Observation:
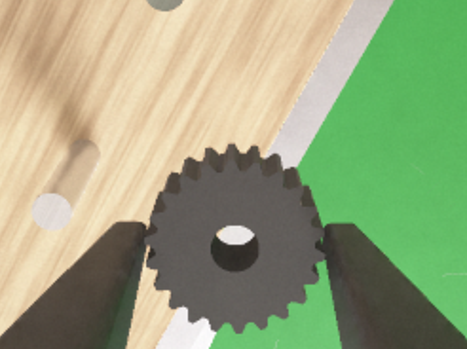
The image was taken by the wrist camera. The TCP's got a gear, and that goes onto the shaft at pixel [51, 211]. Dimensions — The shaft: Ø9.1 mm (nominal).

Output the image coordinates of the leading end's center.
[235, 223]
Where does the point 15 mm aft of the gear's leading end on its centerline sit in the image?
[235, 246]
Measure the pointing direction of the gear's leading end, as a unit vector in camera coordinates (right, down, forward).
[-0.01, -0.20, 0.98]
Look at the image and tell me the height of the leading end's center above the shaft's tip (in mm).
16.4 mm
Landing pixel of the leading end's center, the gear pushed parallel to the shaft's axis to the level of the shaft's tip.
[235, 196]
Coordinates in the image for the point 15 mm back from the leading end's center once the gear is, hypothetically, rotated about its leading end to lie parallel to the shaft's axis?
[235, 252]
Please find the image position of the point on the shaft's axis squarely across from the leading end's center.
[35, 240]
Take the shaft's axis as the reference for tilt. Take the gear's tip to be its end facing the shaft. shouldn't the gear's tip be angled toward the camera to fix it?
yes
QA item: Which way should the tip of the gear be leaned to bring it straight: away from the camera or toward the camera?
The tip should be leaned 5° toward the camera.
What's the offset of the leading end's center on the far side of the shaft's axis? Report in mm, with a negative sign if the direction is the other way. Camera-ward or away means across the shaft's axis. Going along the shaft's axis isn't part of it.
-15.8
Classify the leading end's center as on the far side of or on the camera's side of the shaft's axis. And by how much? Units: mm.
camera's side, 15.8 mm
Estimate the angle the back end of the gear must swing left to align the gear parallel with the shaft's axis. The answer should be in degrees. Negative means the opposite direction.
-2
